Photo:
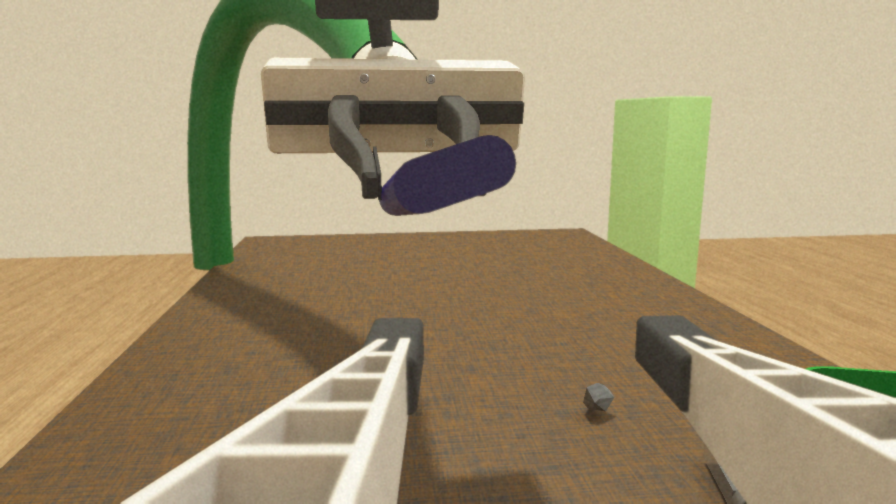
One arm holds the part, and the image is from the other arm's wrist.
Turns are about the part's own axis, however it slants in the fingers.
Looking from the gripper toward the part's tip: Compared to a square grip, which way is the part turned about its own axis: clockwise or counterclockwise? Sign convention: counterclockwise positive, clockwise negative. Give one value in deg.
-17

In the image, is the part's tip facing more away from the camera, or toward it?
toward
